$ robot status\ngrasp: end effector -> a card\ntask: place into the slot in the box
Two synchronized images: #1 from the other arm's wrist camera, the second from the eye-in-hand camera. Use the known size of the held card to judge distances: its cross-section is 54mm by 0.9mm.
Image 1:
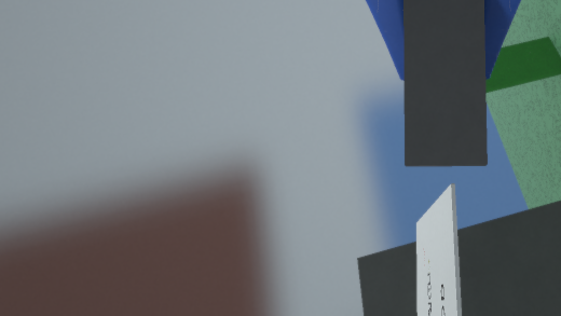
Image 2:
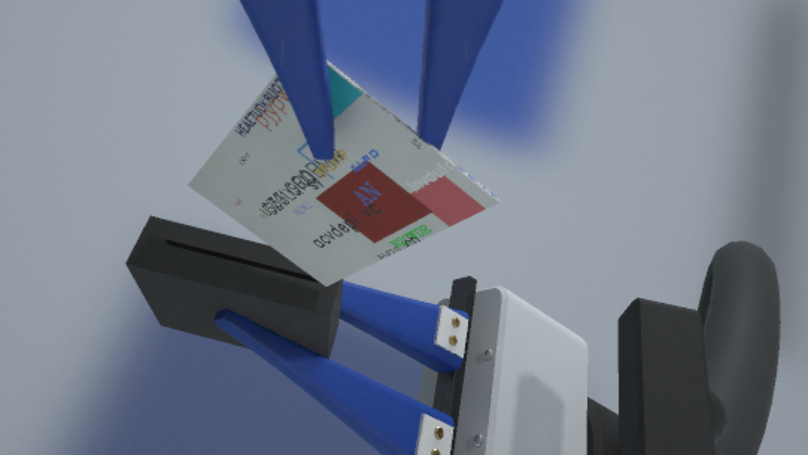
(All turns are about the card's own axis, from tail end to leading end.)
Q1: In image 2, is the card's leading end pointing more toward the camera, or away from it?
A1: away
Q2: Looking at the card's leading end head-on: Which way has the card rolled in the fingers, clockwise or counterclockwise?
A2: counterclockwise
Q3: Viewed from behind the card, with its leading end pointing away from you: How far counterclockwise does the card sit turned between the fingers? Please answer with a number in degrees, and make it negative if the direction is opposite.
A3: -29
